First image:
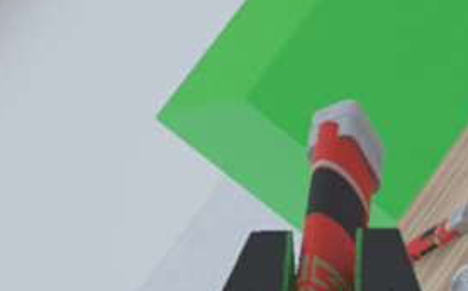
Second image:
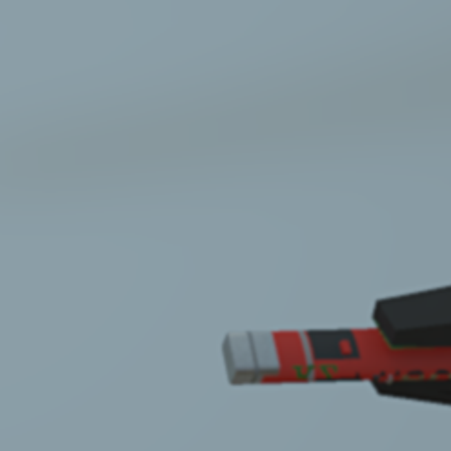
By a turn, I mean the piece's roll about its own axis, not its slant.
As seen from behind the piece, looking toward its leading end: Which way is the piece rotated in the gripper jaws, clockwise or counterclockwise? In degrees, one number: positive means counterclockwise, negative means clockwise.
24

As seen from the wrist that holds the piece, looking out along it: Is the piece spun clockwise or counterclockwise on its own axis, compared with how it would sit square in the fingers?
Counterclockwise

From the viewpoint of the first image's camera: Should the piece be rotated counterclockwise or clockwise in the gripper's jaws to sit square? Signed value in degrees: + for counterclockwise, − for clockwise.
-24
